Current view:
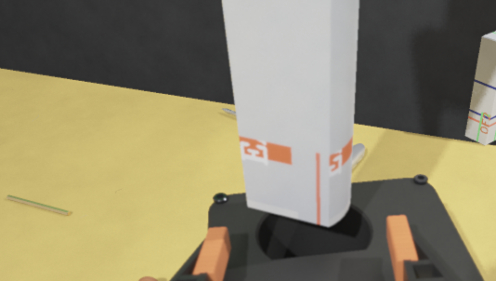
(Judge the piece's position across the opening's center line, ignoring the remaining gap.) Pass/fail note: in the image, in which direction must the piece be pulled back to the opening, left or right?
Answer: Right
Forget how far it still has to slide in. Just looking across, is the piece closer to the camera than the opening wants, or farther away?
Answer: farther away
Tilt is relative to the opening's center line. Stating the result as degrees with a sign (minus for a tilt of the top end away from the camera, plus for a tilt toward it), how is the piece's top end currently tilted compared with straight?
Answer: +4°
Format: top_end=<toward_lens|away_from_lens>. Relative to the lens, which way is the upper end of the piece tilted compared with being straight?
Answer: top_end=toward_lens
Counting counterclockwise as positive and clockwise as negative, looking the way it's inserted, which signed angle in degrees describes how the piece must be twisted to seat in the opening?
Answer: 28°
